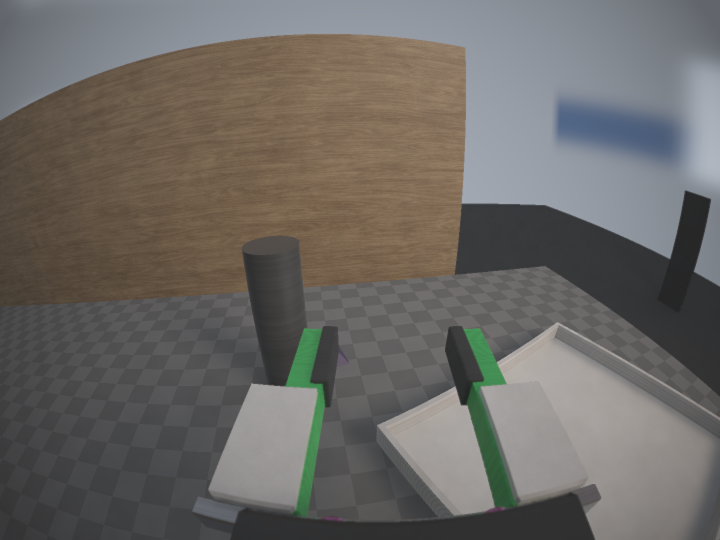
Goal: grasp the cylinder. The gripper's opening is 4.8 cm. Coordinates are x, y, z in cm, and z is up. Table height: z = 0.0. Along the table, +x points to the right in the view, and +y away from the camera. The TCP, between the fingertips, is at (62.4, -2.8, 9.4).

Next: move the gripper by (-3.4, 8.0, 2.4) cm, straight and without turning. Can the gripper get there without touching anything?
No.

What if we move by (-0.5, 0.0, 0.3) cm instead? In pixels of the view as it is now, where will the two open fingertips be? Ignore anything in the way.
(326, 334) and (435, 334)

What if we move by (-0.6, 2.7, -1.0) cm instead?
(331, 325) and (421, 325)

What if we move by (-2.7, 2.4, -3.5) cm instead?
(296, 364) and (381, 366)

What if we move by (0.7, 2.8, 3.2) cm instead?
(354, 248) and (453, 249)

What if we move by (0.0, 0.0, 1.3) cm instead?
(337, 313) and (450, 314)

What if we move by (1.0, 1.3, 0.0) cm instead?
(361, 322) and (459, 322)

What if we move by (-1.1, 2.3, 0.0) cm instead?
(319, 312) and (414, 313)
